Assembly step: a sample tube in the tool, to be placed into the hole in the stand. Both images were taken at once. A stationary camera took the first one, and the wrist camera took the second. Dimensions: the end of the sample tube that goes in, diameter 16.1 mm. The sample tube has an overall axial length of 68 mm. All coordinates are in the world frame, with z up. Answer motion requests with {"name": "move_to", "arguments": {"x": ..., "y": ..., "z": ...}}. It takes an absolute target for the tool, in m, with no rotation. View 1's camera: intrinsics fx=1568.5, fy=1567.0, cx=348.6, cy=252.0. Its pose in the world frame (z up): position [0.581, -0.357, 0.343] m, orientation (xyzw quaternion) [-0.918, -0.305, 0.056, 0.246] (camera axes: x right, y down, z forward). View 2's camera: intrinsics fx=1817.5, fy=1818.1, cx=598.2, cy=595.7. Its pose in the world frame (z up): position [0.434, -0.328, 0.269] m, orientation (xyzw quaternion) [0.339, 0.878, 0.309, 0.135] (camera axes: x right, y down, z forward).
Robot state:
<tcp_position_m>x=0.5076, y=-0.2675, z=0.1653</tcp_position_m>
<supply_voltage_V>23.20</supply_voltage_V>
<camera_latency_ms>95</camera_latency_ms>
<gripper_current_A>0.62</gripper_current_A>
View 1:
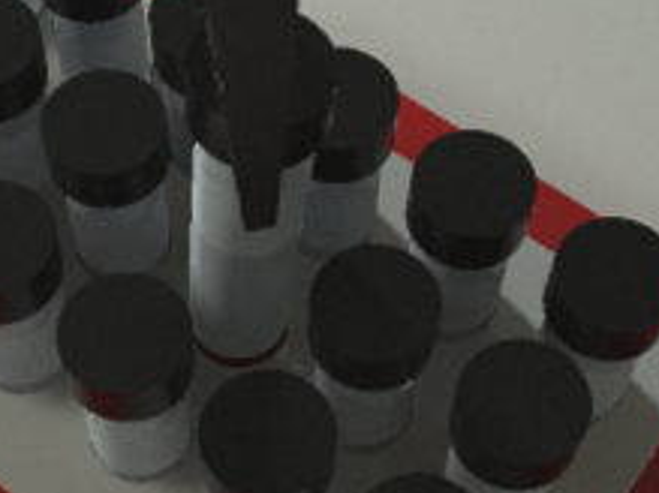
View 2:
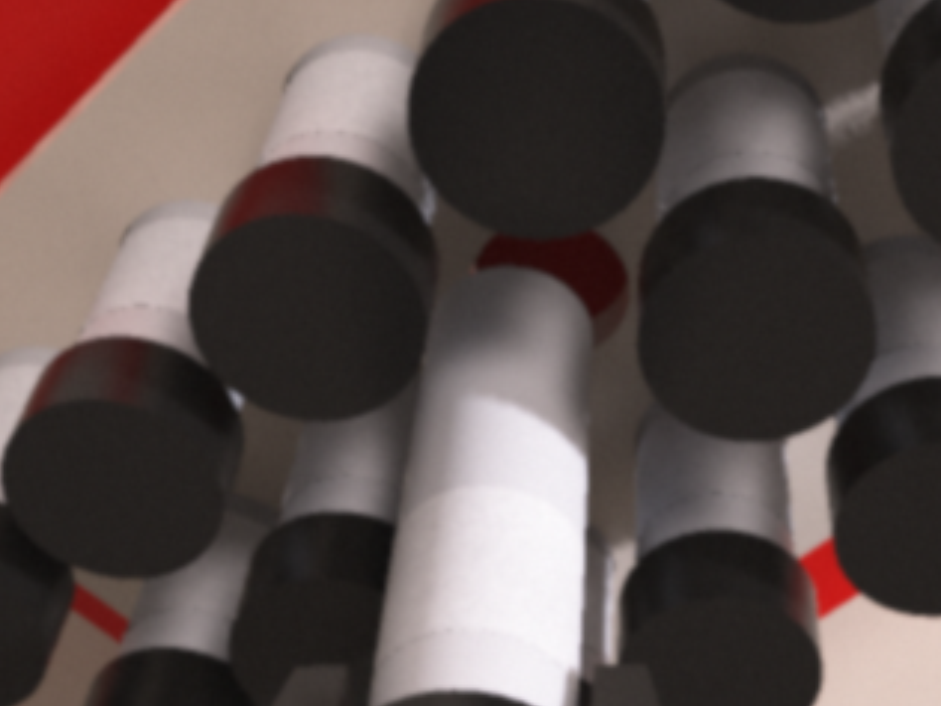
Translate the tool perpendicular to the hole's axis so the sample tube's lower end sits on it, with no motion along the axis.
{"name": "move_to", "arguments": {"x": 0.5057, "y": -0.2647, "z": 0.1653}}
